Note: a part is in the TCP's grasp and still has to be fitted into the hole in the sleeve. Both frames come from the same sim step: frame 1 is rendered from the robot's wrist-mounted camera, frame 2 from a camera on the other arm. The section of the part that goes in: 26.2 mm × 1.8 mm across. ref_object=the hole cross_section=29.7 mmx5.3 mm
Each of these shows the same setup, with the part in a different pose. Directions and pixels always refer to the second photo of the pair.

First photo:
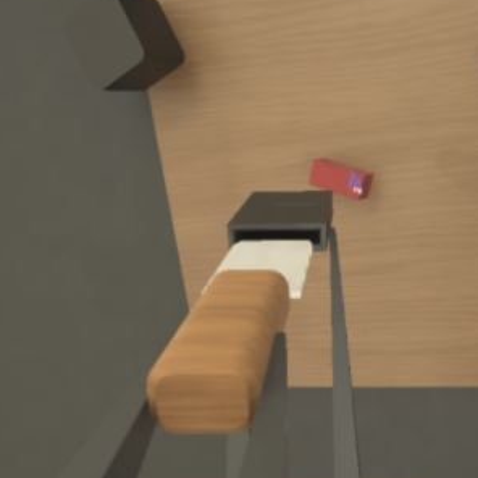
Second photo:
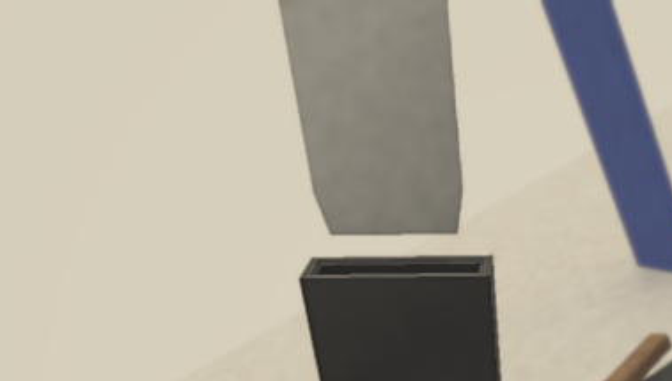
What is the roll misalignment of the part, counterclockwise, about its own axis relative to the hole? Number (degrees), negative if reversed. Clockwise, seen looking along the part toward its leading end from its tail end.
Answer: 0.0
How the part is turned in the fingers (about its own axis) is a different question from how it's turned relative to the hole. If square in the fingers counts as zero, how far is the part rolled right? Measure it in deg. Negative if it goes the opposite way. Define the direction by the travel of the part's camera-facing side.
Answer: 0.0
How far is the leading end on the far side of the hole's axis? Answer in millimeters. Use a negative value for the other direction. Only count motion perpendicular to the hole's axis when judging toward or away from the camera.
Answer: 0
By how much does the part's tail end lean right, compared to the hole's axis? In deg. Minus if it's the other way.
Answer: 0.0
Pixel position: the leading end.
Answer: [394, 234]
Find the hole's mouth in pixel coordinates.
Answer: [398, 266]

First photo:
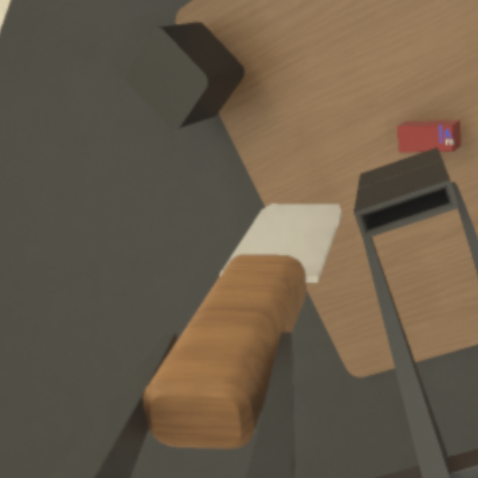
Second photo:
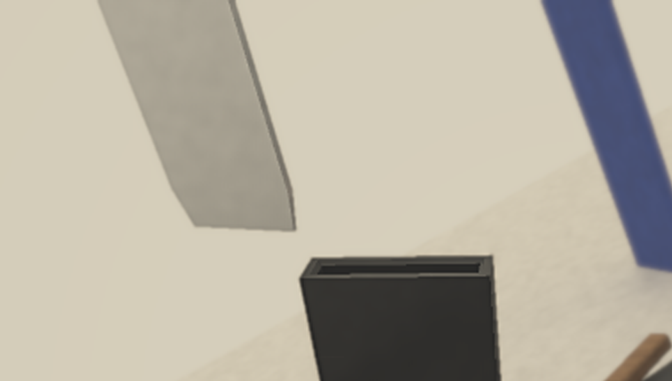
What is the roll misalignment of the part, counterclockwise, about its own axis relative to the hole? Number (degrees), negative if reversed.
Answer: -18.5
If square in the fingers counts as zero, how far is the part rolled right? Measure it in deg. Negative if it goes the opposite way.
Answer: +0.3
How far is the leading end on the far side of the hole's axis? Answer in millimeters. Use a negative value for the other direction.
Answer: +21
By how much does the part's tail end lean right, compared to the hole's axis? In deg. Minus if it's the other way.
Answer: -5.7
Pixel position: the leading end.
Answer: [244, 228]
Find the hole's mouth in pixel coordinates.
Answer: [398, 266]

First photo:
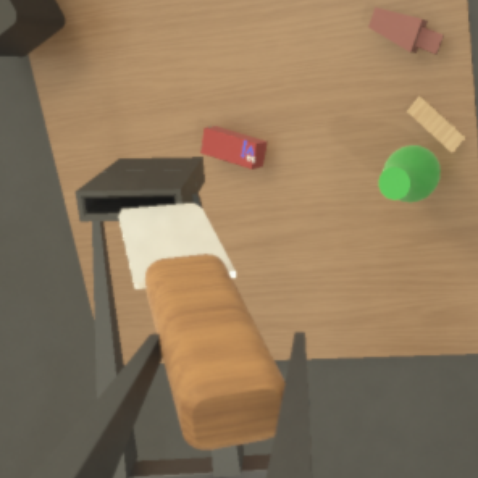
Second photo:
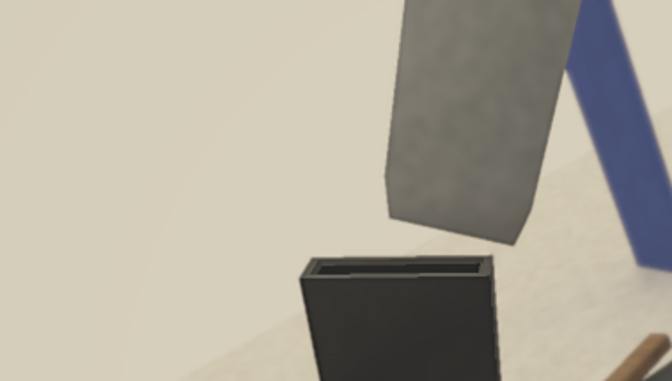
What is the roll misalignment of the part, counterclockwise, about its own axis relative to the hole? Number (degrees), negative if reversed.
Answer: 0.0
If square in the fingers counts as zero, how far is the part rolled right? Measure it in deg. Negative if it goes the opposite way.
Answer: -1.4
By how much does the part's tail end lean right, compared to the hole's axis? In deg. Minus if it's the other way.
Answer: +13.3
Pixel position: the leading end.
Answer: [452, 232]
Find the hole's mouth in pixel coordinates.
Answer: [398, 266]

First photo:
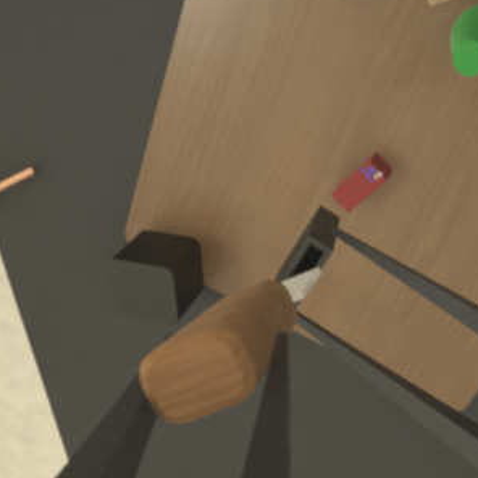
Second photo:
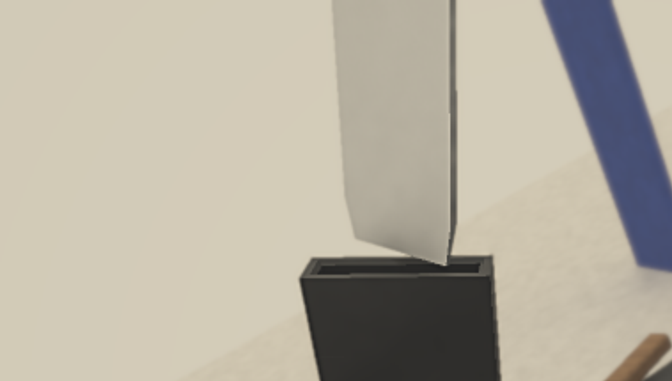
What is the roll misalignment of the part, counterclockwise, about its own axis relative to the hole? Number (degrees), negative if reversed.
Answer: -34.8
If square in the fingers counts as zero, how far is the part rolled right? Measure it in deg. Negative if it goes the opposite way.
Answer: +21.2
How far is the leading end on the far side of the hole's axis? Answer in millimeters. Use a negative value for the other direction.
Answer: +3
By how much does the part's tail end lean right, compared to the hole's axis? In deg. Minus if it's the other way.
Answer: +5.0
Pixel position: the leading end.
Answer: [400, 251]
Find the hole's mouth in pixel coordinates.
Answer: [398, 266]

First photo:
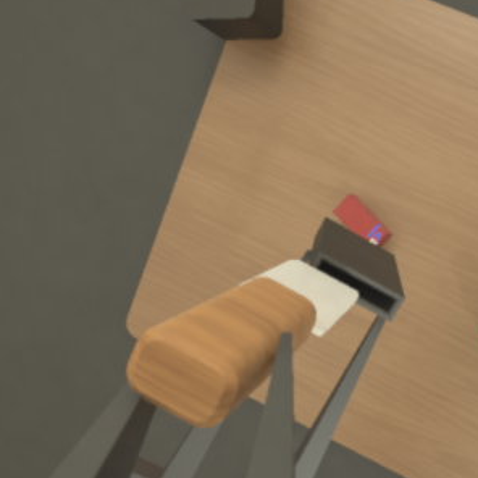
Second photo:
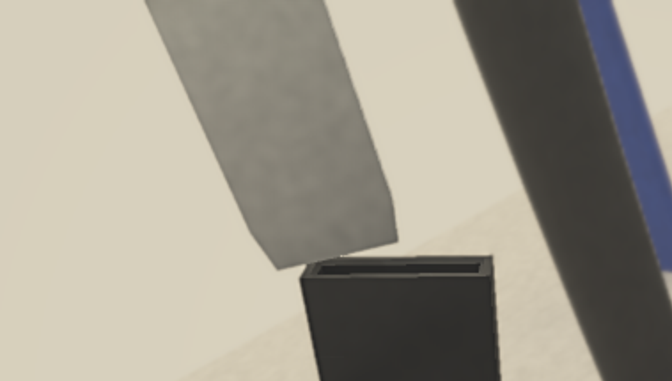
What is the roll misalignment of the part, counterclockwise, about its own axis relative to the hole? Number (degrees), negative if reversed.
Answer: +3.0
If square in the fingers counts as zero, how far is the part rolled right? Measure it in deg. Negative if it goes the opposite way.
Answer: -27.6
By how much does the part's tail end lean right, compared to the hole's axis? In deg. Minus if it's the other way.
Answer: -11.6
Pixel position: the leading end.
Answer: [338, 256]
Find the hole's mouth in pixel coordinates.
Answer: [398, 266]

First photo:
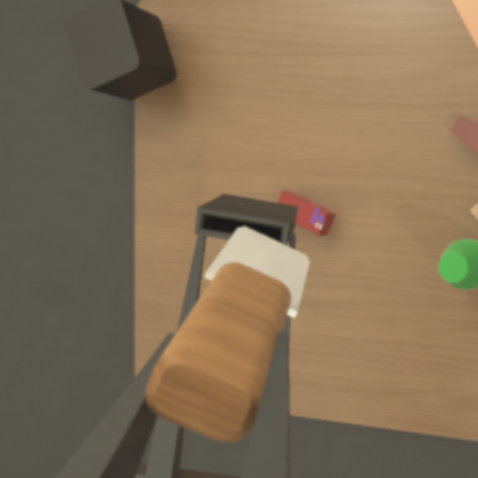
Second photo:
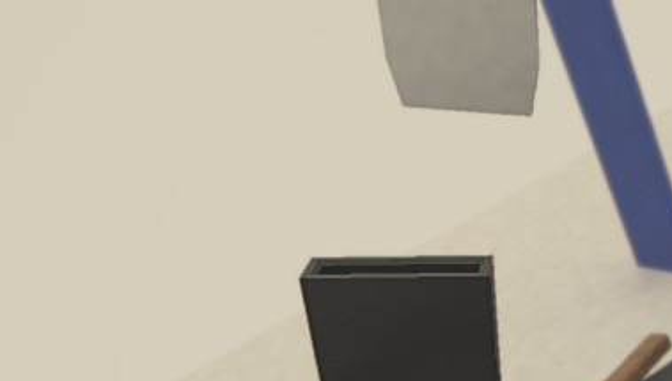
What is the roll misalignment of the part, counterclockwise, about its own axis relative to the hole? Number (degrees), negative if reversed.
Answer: -15.8
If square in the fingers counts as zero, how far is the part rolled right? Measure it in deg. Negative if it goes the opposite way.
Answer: -26.2
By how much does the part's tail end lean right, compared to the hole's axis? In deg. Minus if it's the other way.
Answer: -1.6
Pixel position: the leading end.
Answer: [466, 111]
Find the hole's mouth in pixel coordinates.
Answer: [398, 266]
